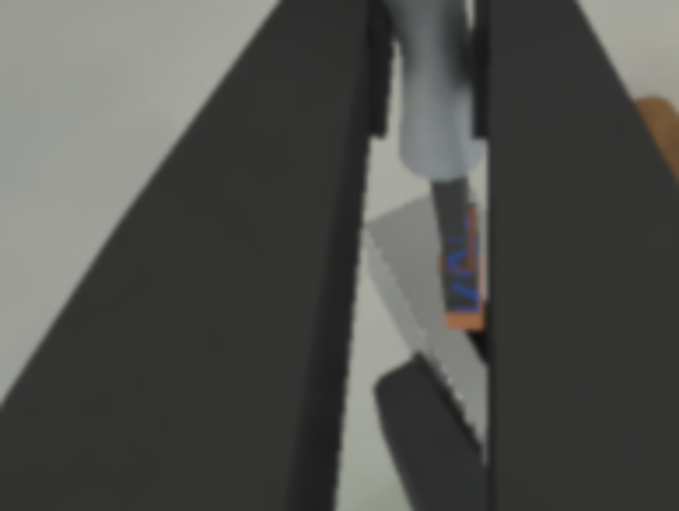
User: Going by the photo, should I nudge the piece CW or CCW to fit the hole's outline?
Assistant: Nudge it 29° CCW.
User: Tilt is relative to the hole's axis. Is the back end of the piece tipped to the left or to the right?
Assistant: left
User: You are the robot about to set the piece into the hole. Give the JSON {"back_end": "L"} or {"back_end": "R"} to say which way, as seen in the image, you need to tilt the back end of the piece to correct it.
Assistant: {"back_end": "R"}
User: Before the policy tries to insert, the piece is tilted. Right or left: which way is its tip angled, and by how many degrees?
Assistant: Right, 5 degrees
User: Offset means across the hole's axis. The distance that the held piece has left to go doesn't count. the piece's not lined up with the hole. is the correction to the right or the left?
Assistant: to the right
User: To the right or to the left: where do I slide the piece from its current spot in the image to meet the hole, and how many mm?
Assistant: To the right, 2 mm
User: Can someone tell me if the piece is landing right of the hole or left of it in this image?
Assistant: It's landing left of it.
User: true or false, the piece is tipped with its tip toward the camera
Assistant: true
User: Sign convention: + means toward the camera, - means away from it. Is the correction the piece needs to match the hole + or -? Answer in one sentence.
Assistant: The correction is +.
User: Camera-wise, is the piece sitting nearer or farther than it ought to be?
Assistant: farther
